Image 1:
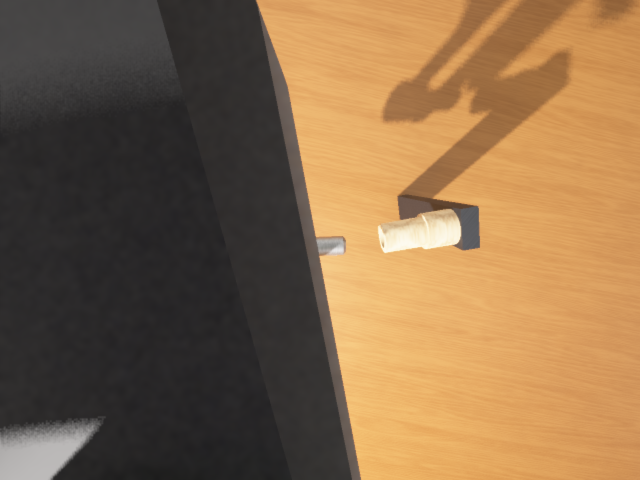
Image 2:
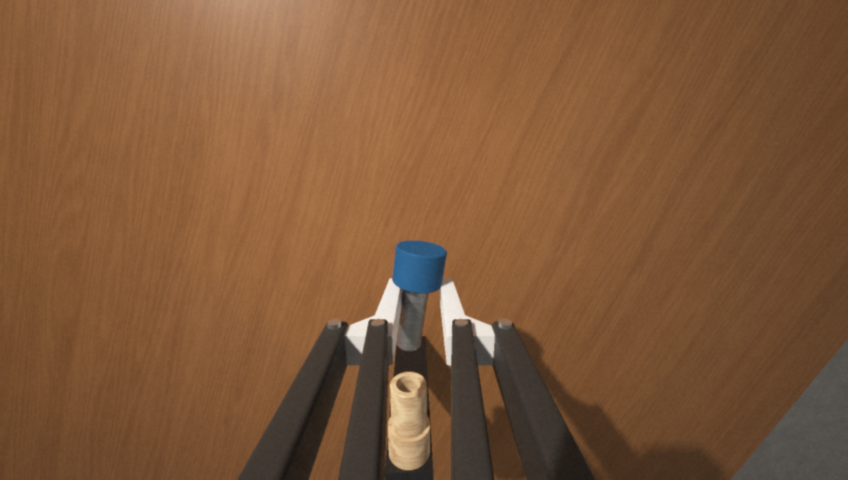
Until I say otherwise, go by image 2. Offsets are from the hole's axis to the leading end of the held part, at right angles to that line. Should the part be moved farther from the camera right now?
Yes

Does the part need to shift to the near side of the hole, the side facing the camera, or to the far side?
far

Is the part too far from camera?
No

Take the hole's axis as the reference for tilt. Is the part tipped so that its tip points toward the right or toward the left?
Its tip points toward the left.
